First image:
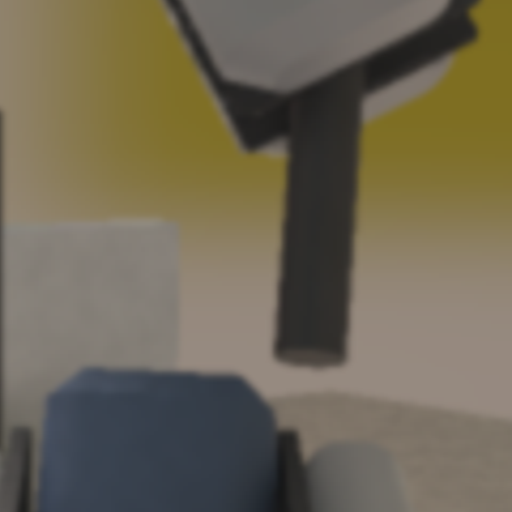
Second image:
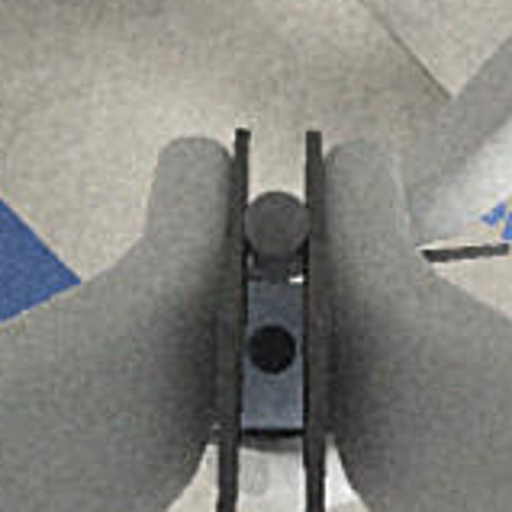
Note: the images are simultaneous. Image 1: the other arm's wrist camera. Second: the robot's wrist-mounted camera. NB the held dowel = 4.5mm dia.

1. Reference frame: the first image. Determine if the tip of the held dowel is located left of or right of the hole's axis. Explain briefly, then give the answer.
Tip at (309, 359), hole at (173, 390)
Gap along the axis ≈ 2.2 mm
Pushed straight in, it lands at (307, 394)
Its miss has a component of 134.6 px right
Scale that way ≈ 16.52 px/mm
Offset = 134.6 / 16.52 = 8.1 mm
So: right
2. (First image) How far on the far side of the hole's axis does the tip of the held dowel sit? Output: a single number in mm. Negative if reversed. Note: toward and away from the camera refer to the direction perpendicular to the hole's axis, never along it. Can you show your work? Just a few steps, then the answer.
Tip at (309, 359), hole at (173, 390)
Gap along the axis ≈ 2.2 mm
Pushed straight in, it lands at (307, 394)
Its miss has a component of 4.4 px closer to the camera
Scale that way ≈ 4.23 px/mm
Offset = 4.4 / 4.23 = 1.0 mm
So: -1.0
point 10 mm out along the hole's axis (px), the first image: (184, 235)
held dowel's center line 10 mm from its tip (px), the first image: (320, 202)
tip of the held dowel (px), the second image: (275, 261)
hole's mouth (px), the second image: (271, 349)
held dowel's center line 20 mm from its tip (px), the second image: (275, 244)
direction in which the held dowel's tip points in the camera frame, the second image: [0.06, 0.20, 0.98]
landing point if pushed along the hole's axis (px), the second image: (276, 262)
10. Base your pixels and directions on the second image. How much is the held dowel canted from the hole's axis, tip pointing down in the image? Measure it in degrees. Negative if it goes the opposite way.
1
